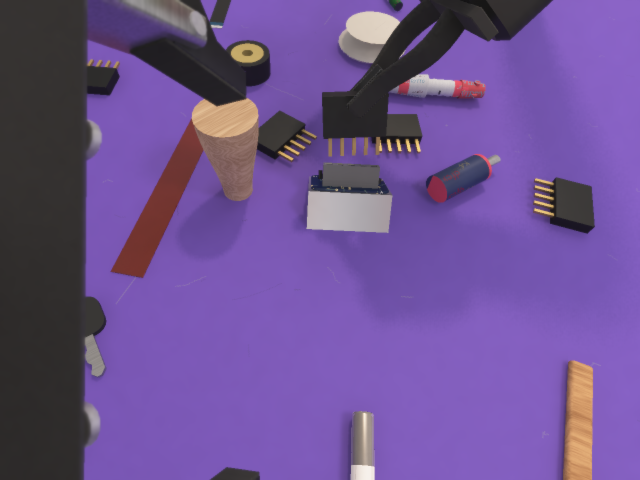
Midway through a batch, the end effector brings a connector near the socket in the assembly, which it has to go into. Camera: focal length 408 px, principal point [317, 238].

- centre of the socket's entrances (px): [351, 165]
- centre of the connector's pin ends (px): [353, 154]
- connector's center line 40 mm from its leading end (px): [354, 95]
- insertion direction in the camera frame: [-0.05, 0.92, 0.40]
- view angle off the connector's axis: 64.6 degrees
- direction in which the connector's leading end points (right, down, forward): [0.04, 0.80, 0.60]
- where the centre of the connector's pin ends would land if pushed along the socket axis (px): [352, 167]
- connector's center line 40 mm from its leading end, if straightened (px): [359, 92]
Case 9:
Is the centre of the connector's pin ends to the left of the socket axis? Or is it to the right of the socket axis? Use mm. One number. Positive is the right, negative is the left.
1
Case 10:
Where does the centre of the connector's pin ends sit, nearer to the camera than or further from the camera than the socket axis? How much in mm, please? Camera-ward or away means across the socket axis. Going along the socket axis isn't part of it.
Unclear from this view: somewhere between 10 mm nearer and 3 mm further. I'd look again from closer, or from another side.
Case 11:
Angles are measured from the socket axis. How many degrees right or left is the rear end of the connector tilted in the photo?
3.8° left.
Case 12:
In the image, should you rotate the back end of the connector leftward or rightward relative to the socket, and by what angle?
Rightward, 3.8°
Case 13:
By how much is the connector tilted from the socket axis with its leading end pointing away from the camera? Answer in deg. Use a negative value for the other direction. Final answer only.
13.9
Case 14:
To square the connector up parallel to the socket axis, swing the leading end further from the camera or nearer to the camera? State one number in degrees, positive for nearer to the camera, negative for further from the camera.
13.9
